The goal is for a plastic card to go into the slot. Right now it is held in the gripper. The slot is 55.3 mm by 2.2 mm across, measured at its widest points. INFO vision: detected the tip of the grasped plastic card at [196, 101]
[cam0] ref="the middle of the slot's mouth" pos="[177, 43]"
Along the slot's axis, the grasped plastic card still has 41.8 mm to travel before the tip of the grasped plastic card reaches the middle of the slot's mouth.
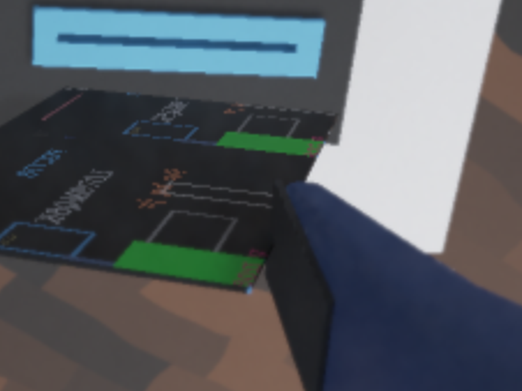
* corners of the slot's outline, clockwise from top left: [58, 33], [296, 43], [295, 53], [57, 42]
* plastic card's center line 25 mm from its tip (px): [162, 133]
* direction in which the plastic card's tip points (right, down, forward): [0.34, -0.36, 0.87]
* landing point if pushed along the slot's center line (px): [177, 42]
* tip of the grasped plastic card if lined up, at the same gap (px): [195, 102]
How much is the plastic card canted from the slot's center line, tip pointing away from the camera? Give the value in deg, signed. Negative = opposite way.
12
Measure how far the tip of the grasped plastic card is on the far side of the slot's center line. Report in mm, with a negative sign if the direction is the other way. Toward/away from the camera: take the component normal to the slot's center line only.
-0.2
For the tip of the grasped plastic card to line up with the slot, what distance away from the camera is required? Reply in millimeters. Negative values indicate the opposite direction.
0.2
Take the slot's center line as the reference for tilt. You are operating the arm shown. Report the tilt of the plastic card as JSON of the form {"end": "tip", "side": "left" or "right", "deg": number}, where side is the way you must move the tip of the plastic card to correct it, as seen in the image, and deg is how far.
{"end": "tip", "side": "left", "deg": 17}
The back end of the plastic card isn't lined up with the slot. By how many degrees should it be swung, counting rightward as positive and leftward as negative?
+17°
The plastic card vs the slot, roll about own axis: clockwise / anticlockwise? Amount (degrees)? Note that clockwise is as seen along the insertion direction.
3° anticlockwise
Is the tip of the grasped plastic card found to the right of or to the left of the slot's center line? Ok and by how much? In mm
0.2 mm right
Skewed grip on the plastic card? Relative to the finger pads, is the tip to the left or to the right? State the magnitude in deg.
20° right
